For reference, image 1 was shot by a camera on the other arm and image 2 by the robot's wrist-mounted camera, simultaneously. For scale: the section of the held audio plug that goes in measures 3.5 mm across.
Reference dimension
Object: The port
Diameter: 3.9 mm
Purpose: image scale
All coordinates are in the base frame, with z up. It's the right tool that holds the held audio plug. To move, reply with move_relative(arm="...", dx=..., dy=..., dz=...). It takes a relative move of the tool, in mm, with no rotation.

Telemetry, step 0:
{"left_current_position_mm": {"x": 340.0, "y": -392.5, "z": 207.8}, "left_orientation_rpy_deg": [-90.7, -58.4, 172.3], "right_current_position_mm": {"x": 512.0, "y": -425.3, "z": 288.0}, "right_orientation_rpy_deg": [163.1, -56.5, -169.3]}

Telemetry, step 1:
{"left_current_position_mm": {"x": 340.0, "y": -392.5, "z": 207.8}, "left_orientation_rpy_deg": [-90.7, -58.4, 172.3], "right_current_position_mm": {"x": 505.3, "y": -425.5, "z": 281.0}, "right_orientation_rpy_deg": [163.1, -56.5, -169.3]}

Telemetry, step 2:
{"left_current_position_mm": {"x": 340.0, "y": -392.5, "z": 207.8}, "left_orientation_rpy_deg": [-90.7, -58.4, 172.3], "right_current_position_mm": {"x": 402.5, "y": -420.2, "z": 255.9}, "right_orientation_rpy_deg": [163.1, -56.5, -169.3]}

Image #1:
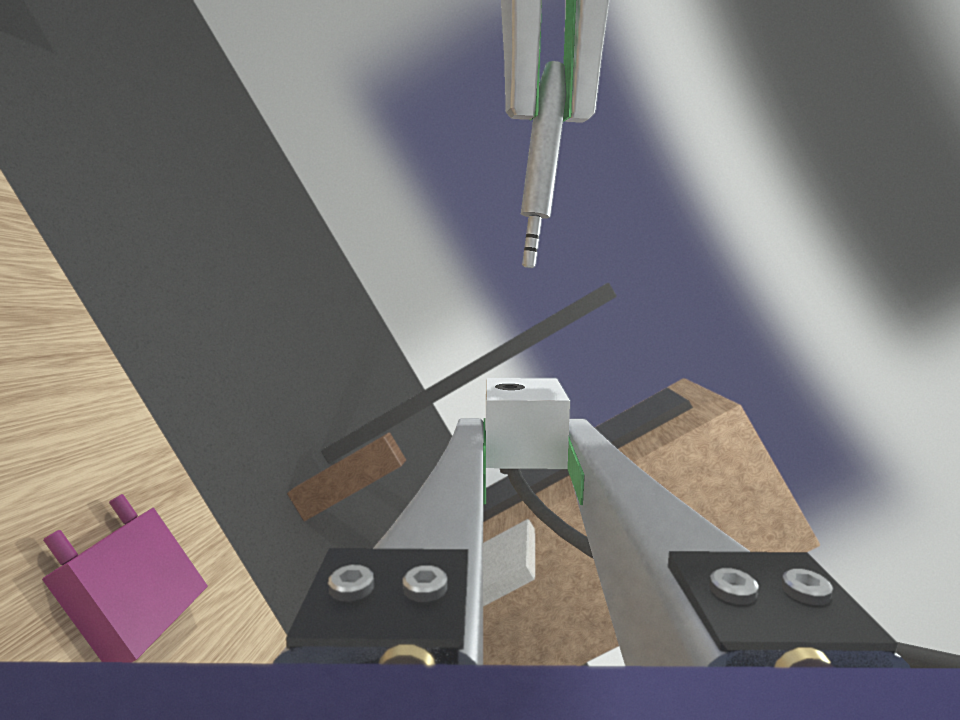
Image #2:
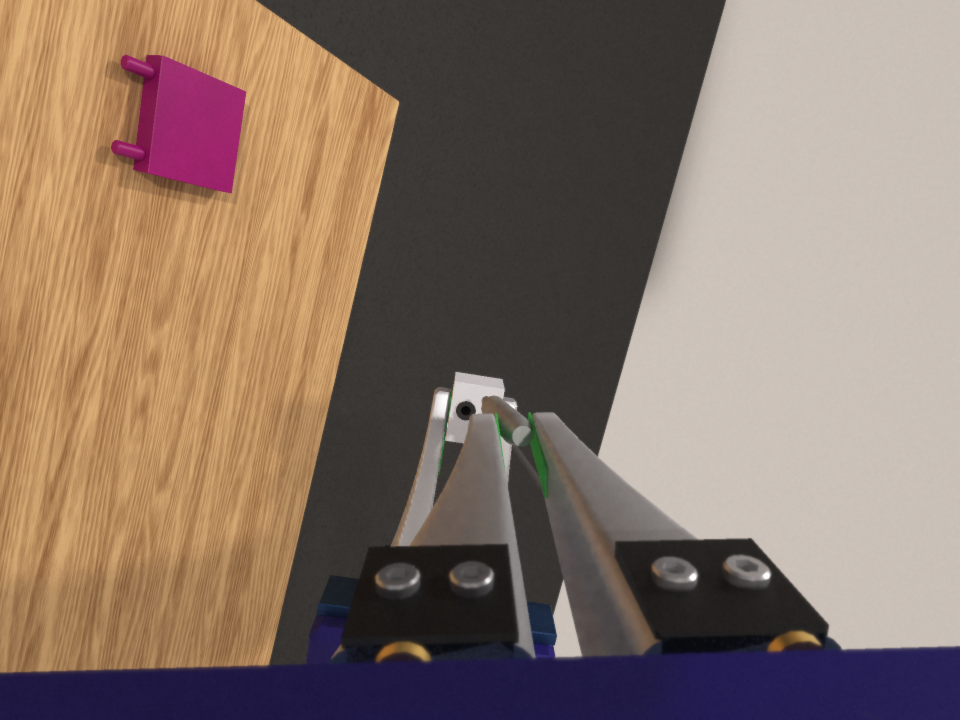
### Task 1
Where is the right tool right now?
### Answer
{"x": 402.5, "y": -420.2, "z": 255.9}
